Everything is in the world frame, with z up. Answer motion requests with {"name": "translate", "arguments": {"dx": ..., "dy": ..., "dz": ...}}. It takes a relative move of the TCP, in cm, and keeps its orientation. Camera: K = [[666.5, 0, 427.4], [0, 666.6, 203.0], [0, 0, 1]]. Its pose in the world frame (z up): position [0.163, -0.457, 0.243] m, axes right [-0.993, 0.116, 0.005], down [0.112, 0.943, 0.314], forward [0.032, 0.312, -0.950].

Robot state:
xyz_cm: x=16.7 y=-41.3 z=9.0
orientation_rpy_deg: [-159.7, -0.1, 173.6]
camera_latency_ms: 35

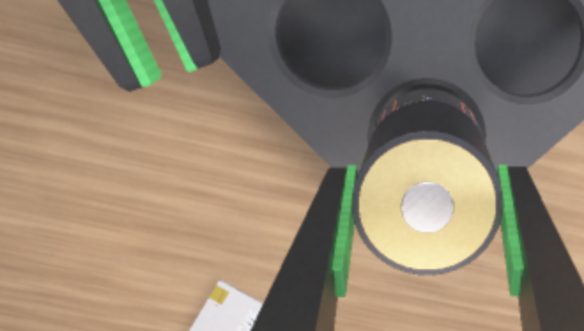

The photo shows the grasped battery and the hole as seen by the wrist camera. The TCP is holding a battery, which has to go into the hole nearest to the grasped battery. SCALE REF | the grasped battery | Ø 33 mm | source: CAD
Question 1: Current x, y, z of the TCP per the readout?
x=16.7 y=-41.3 z=9.0
